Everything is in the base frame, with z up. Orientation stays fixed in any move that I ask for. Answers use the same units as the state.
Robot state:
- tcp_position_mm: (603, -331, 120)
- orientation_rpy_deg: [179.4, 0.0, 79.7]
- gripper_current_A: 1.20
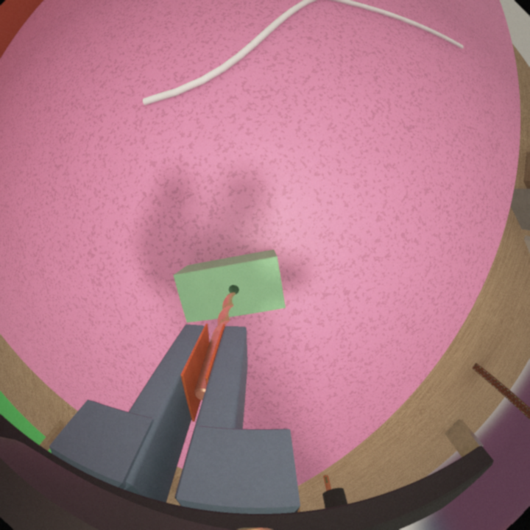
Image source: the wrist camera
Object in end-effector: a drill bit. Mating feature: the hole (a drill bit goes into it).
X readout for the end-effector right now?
603
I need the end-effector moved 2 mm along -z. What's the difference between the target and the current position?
(0, 0, -2)
